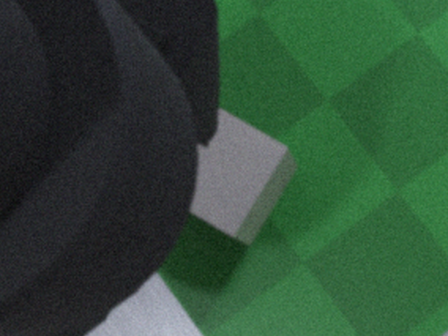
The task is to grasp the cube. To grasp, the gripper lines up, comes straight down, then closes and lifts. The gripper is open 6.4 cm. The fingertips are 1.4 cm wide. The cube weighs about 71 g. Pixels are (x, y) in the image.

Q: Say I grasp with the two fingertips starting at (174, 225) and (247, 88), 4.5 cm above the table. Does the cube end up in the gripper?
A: No
